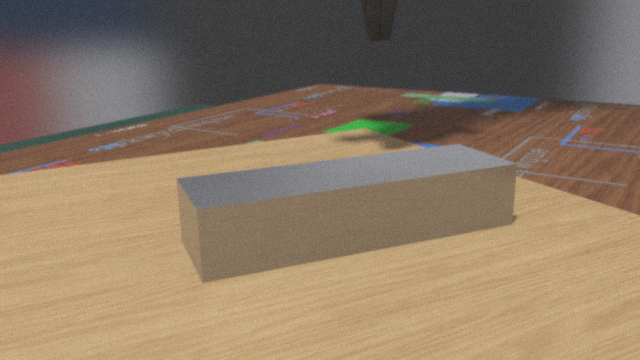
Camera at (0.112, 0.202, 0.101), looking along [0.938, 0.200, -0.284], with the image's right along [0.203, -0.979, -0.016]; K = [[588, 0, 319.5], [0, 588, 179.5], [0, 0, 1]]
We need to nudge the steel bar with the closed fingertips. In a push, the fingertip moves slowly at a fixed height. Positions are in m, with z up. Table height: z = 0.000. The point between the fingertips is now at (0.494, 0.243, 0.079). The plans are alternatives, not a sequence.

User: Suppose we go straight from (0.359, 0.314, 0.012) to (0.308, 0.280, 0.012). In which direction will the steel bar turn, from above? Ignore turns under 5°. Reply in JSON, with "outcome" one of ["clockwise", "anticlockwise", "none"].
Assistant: {"outcome": "anticlockwise"}

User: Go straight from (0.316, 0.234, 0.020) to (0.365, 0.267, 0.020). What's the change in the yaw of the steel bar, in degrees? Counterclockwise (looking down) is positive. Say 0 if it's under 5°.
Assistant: -31

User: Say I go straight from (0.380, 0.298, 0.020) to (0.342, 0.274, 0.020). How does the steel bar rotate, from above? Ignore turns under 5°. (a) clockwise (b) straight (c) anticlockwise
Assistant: c

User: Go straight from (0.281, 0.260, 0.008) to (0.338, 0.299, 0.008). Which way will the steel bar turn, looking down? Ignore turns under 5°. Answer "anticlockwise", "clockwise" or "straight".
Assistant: clockwise

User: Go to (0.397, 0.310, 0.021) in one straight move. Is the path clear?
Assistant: Yes
